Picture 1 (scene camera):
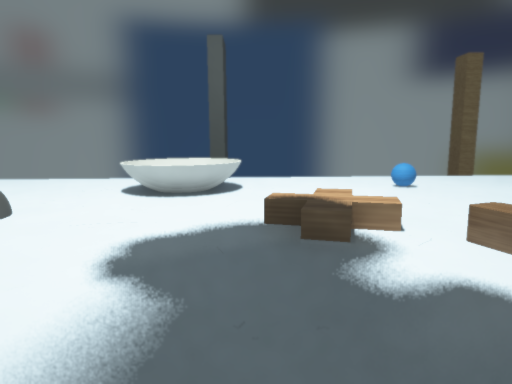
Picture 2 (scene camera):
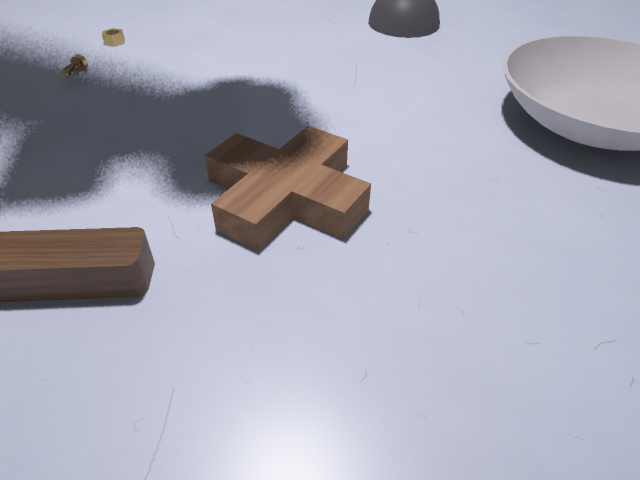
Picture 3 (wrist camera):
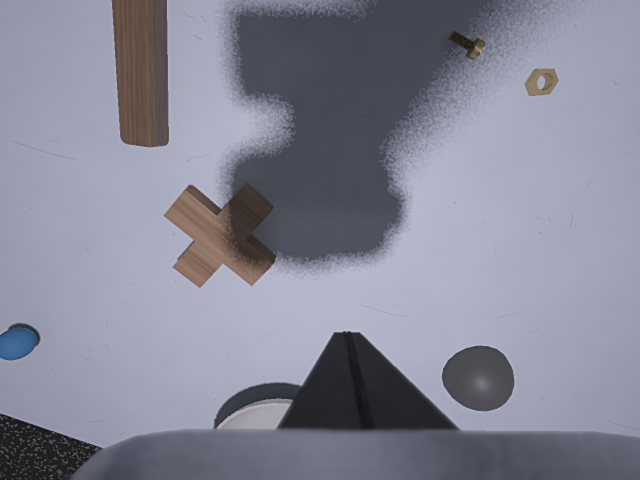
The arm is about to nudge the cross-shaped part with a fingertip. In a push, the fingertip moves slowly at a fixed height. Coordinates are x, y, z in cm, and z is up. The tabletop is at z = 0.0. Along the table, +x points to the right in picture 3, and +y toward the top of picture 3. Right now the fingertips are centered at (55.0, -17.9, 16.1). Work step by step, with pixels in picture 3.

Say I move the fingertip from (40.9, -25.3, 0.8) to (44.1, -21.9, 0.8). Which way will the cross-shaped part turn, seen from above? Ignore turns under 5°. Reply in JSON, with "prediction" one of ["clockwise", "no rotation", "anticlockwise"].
Center of mass: (223, 236)
Path: (165, 300) to (197, 263)
Looking along the push, its line passes 0.1 cm left of the center of mass.
That leaves almost no lever to turn it.
Answer: {"prediction": "no rotation"}
